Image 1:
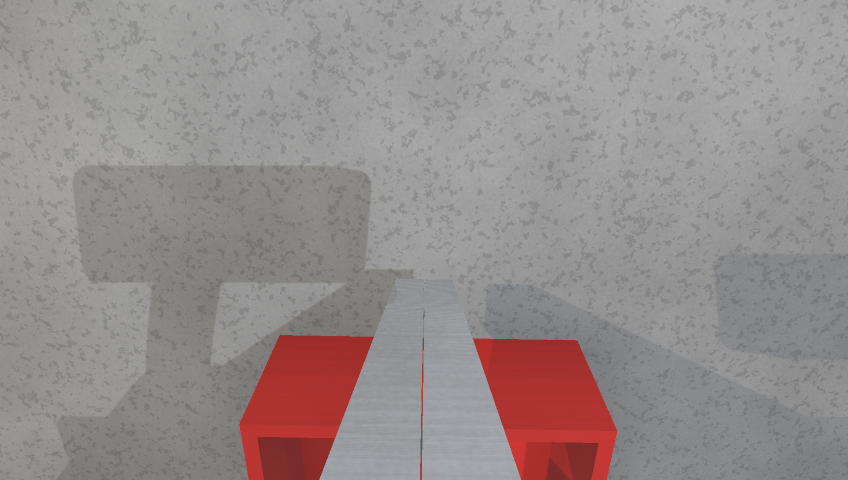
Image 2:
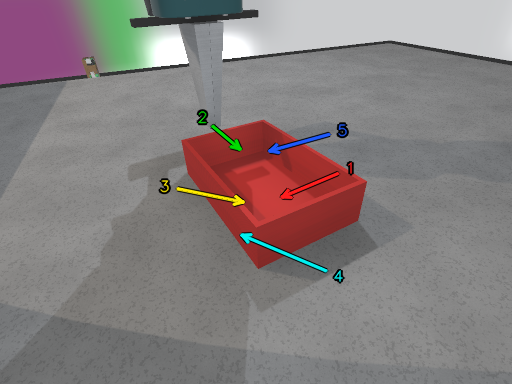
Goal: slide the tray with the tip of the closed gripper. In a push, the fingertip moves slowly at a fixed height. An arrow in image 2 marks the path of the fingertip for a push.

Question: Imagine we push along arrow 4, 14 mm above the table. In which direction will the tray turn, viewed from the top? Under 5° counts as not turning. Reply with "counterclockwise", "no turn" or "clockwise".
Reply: clockwise
